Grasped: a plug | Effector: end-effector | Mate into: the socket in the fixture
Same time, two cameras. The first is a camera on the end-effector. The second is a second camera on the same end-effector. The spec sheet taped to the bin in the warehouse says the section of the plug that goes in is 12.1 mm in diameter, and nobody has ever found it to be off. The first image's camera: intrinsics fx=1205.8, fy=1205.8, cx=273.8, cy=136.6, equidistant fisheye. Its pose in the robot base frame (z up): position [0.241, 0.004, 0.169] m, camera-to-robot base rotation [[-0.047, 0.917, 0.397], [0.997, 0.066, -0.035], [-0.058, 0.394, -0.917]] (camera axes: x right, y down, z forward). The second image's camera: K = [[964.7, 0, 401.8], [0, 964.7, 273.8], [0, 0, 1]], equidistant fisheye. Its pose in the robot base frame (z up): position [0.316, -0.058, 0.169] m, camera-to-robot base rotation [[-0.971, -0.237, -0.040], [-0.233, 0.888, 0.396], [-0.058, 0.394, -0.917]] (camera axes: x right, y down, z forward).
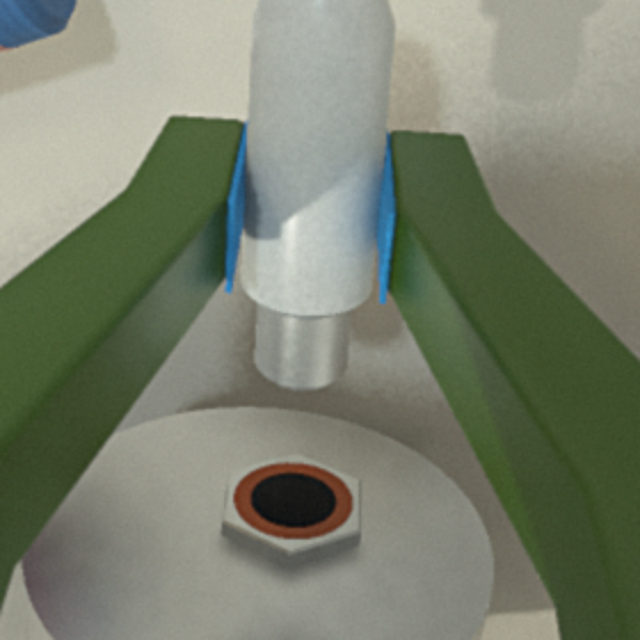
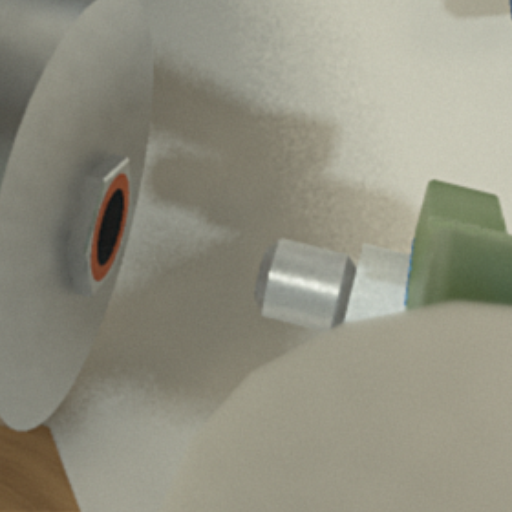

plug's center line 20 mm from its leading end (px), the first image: (309, 239)
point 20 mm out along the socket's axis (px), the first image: (301, 389)
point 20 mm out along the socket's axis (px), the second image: (230, 256)
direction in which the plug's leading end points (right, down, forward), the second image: [-0.97, -0.24, -0.04]
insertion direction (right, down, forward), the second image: [-0.97, -0.24, -0.04]
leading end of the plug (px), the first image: (300, 372)
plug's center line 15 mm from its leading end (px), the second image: (357, 297)
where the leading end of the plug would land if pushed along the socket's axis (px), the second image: (101, 234)
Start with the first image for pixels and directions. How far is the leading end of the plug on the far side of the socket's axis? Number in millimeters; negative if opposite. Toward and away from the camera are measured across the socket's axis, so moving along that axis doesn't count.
-4.2
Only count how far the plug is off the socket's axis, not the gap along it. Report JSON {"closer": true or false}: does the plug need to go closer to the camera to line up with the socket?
{"closer": false}
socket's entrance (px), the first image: (293, 499)
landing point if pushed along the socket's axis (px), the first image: (289, 518)
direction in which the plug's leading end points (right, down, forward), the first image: [-0.05, 0.92, 0.40]
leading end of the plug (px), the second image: (260, 274)
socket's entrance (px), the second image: (110, 227)
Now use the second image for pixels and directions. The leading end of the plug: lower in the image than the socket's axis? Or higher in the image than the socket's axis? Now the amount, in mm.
1.5 mm lower
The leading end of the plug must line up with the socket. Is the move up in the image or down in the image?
up
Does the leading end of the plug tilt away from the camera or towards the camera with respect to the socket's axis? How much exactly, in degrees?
0°
